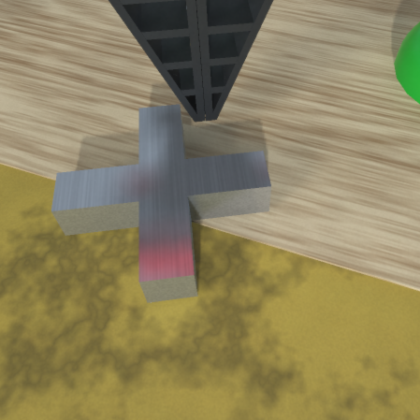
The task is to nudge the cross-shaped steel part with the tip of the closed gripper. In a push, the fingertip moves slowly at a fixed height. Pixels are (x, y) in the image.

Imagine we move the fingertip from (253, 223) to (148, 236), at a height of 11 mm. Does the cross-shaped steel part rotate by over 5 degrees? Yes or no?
Yes
